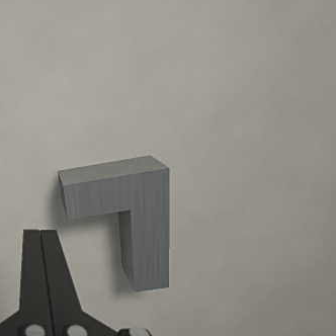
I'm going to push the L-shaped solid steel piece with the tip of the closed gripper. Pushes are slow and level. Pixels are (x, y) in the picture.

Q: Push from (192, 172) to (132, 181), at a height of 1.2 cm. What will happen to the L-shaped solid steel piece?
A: It slides, and turns counterclockwise by about 20° (seen from above).
